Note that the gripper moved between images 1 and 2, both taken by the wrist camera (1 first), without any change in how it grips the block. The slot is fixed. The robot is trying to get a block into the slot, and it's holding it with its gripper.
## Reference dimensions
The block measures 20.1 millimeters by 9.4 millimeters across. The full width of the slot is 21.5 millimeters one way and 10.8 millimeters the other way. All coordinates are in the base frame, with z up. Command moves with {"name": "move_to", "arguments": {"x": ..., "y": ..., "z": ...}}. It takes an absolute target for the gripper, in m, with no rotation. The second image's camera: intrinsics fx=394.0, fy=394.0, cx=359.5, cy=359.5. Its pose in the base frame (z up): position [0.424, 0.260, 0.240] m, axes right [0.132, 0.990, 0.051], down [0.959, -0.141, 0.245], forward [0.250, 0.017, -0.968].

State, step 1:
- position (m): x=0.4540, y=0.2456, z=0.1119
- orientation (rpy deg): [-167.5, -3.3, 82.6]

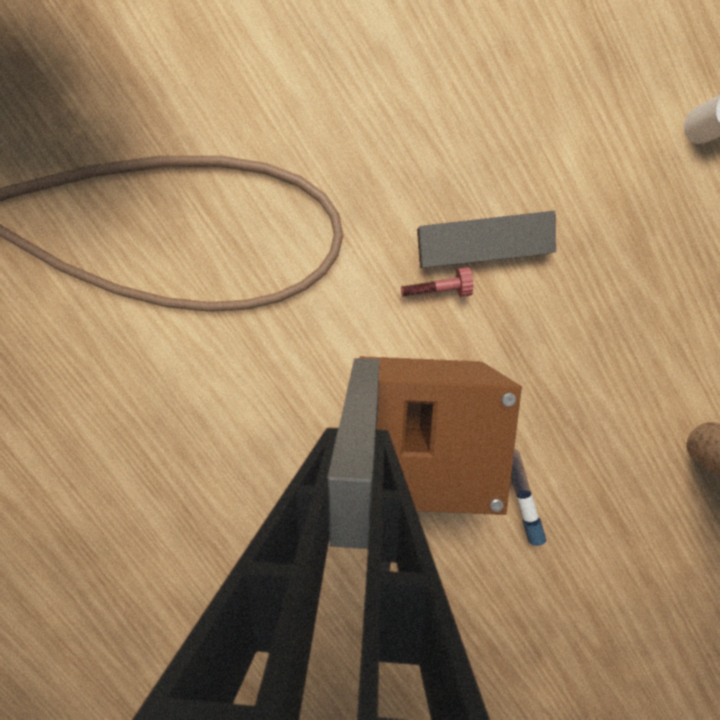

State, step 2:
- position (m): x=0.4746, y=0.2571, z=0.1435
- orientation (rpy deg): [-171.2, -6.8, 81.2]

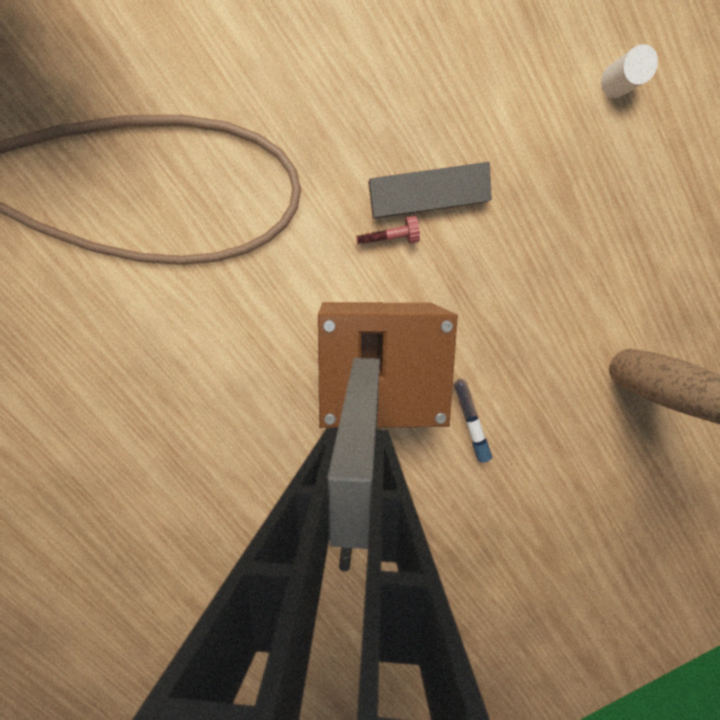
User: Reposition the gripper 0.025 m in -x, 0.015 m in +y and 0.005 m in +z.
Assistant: {"name": "move_to", "arguments": {"x": 0.4496, "y": 0.2721, "z": 0.1485}}

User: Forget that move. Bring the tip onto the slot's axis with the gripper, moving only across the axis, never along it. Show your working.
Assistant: Now at x=0.4746, y=0.2571, z=0.1435
Move by x=0.0009, y=0.0056, z=0.0000
x: 0.4746 + 0.0009 = 0.4755
y: 0.2571 + 0.0056 = 0.2627
z: 0.1435 + 0.0000 = 0.1435
=> {"name": "move_to", "arguments": {"x": 0.4755, "y": 0.2627, "z": 0.1435}}
